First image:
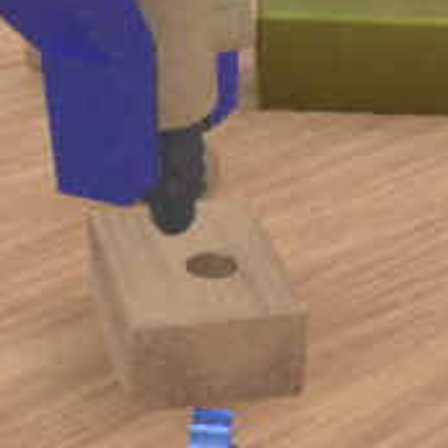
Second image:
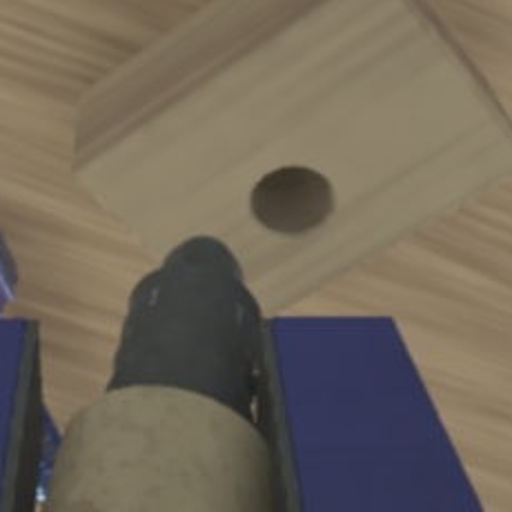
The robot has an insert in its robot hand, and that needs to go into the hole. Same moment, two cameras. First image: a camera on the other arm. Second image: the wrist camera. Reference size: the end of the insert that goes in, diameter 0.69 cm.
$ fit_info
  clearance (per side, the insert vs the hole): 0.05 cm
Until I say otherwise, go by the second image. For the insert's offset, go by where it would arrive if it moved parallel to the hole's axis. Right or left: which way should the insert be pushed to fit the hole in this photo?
It should be pushed to the right.
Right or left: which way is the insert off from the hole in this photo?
It's off to the left.
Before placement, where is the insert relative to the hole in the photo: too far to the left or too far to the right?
It's too far to the left.
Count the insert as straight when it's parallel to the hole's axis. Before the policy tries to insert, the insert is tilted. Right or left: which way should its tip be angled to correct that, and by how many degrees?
Left, 10 degrees
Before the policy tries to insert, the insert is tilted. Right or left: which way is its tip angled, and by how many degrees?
Right, 10 degrees
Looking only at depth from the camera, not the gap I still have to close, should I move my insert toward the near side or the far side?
Toward the far side.
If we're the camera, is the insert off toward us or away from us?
toward us
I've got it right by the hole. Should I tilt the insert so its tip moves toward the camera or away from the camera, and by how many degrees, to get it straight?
Tip toward the camera, 2°
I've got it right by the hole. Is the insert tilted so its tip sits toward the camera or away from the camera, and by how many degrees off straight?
Tip away from the camera, 2°
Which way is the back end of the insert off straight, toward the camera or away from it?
Toward the camera, by 2°.
